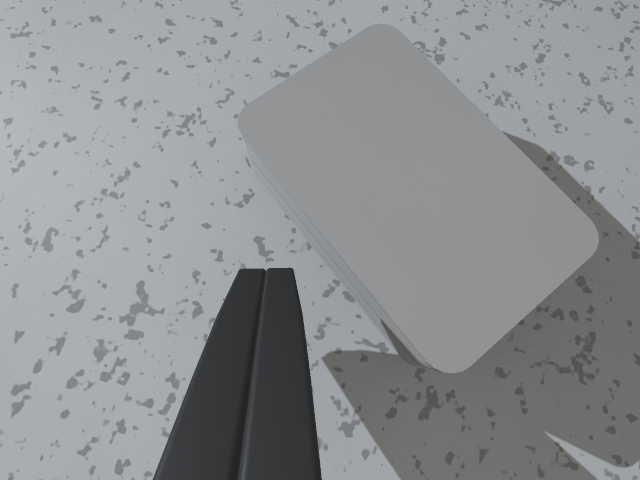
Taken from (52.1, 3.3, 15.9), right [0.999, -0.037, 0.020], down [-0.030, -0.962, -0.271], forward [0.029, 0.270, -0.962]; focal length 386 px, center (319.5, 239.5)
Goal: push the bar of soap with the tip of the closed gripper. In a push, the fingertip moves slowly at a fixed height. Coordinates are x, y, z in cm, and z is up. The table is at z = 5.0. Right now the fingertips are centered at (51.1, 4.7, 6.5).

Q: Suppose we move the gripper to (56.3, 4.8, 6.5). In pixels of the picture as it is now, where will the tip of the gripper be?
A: (481, 277)

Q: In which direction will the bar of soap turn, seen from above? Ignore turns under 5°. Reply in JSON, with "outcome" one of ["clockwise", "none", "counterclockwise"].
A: {"outcome": "counterclockwise"}
